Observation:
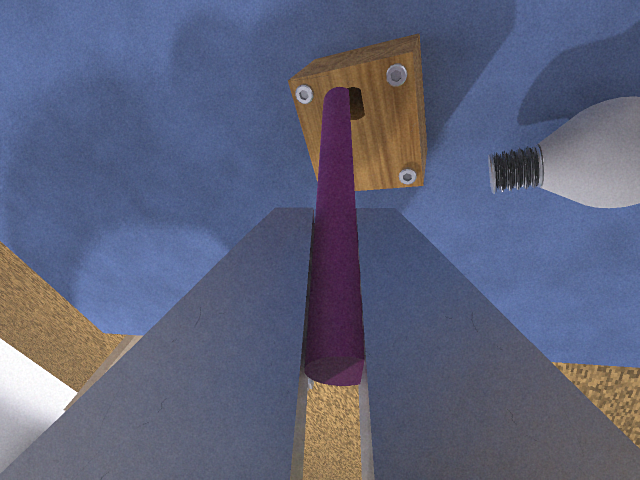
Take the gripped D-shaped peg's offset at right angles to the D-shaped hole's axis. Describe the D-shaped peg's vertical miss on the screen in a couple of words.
Too far up
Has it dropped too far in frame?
No
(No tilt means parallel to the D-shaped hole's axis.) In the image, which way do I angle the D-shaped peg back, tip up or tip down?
Tip down
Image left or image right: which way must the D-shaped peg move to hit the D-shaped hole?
Image right
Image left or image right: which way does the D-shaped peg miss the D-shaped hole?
Image left
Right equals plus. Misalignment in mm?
-1.5 mm
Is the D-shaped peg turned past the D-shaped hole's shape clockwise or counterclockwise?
clockwise
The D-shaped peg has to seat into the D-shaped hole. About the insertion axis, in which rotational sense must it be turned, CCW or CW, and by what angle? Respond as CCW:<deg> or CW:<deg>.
CCW:15
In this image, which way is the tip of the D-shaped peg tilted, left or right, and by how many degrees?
Left, 14 degrees
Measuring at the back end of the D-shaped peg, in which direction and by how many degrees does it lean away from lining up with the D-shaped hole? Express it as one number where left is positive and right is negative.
-14°
